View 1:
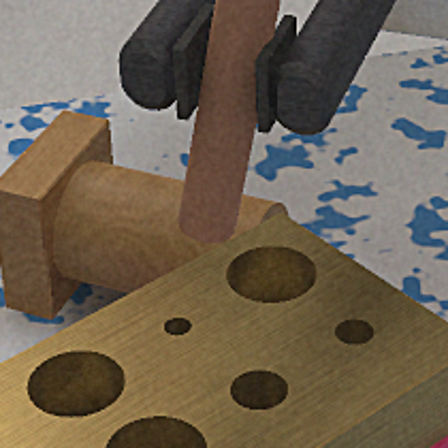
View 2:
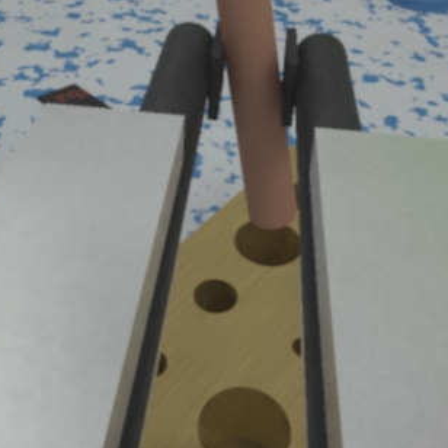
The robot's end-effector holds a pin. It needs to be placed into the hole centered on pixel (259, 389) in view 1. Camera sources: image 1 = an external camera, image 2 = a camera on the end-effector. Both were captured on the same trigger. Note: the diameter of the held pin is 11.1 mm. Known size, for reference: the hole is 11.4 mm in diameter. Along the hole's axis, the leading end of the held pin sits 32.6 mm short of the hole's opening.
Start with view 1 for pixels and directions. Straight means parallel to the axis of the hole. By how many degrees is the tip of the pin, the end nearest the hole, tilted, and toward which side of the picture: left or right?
10° to the left
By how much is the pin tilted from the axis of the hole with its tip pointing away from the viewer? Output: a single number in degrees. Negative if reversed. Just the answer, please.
3
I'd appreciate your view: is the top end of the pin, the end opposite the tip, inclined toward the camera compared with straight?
Yes
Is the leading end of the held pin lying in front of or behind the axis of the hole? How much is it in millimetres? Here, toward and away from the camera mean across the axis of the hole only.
11 mm behind
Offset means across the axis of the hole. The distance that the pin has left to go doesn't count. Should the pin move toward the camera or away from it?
toward
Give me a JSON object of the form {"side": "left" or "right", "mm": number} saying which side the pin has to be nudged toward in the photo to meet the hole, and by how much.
{"side": "right", "mm": 9}
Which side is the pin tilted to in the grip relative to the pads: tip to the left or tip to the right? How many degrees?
11° left
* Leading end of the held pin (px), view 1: (206, 223)
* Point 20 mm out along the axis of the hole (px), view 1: (256, 310)
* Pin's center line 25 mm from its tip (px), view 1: (226, 119)
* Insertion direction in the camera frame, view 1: [0.04, 0.85, 0.53]
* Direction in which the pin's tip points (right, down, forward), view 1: [-0.14, 0.81, 0.57]
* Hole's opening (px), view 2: (215, 295)
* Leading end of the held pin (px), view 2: (272, 212)
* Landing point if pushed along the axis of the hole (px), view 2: (262, 322)
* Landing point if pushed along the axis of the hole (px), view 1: (213, 354)
